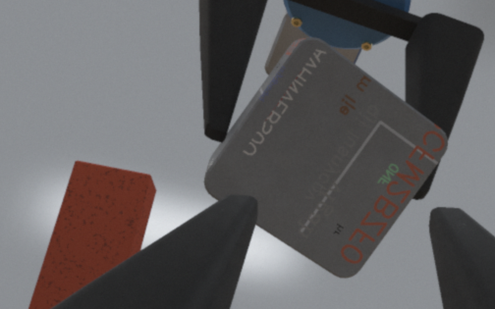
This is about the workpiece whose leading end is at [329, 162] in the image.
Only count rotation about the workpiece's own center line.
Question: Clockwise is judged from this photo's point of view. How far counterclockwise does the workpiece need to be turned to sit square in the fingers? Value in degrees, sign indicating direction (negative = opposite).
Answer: 18
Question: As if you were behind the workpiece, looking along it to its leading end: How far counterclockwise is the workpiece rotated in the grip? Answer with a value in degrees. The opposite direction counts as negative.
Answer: 18
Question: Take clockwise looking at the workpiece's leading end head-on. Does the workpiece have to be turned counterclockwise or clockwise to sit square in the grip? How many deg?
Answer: 18 degrees counterclockwise
